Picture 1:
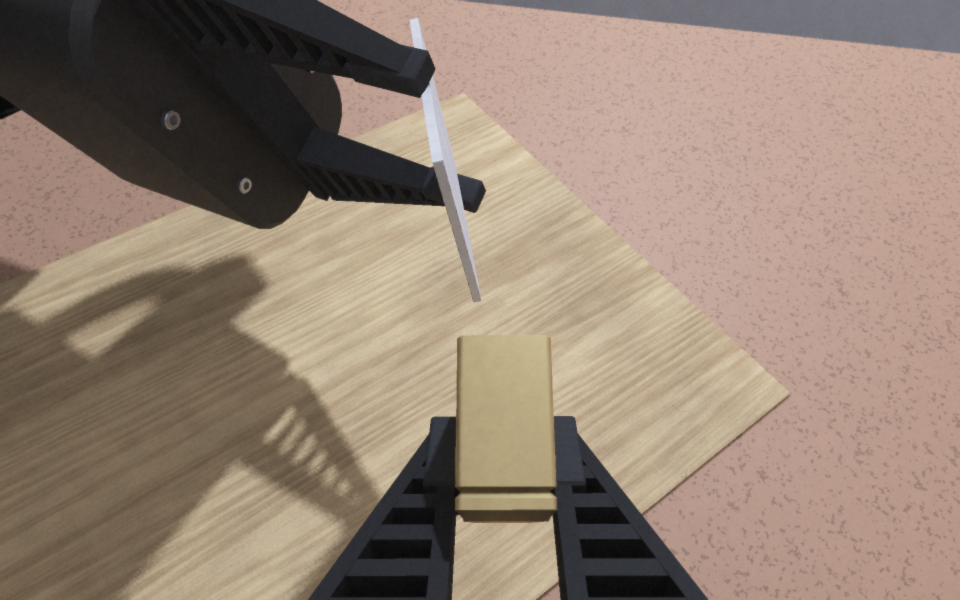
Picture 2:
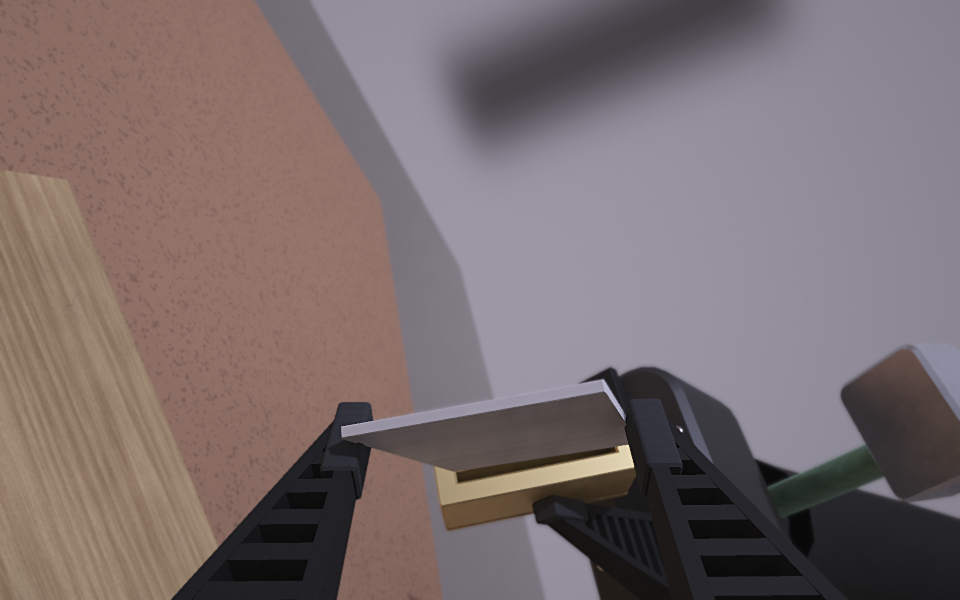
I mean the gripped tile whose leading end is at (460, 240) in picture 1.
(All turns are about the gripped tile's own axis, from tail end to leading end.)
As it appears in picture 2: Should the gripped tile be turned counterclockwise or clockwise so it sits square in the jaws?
Clockwise
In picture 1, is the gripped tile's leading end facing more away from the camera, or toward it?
Toward
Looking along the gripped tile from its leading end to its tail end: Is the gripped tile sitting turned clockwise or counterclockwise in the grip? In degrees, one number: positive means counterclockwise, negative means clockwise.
-6
